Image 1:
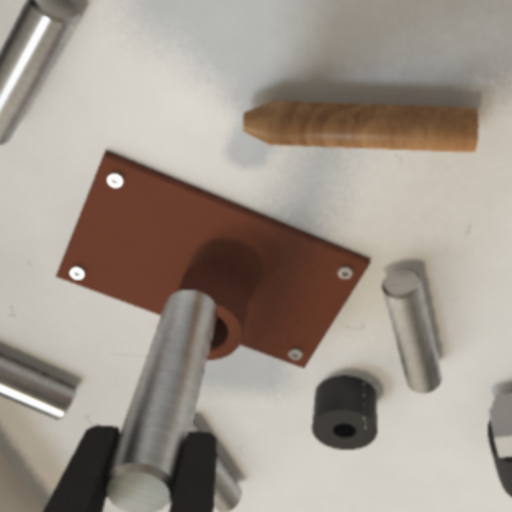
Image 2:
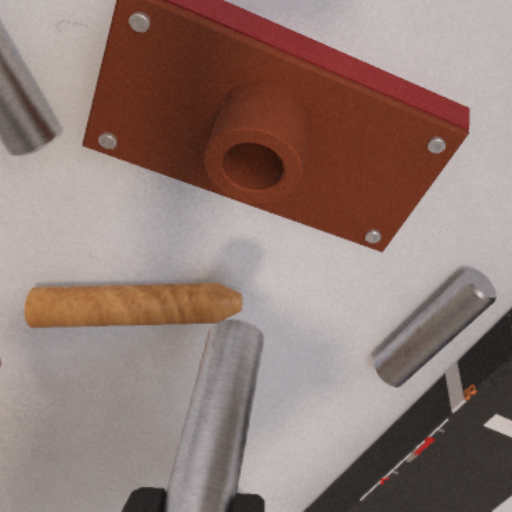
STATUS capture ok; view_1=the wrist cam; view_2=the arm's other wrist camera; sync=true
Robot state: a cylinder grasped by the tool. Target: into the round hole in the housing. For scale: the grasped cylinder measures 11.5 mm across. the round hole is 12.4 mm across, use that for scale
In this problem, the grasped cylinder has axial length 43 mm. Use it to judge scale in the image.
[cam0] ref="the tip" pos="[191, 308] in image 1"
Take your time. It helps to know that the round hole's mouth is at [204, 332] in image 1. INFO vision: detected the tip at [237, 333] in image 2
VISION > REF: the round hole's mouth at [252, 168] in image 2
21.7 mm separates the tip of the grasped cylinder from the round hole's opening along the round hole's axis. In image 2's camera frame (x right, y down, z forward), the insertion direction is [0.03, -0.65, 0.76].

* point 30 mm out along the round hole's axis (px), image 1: [181, 427]
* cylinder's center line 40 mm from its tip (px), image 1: [142, 476]
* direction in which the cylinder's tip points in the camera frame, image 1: [0.00, -0.40, 0.92]
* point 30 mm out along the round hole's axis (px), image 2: [222, 281]
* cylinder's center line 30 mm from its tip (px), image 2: [204, 480]
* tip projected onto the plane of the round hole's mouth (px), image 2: [254, 255]
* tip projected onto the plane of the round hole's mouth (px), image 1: [208, 250]

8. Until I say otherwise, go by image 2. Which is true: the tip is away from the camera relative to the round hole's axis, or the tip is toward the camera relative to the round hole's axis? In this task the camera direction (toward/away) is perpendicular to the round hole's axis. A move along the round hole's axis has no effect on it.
away

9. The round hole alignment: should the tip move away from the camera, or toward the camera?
toward

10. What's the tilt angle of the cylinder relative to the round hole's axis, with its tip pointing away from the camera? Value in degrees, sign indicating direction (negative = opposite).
0

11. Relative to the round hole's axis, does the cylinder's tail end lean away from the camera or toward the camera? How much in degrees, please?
0°

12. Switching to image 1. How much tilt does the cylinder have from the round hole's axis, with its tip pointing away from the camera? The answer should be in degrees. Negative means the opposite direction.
0
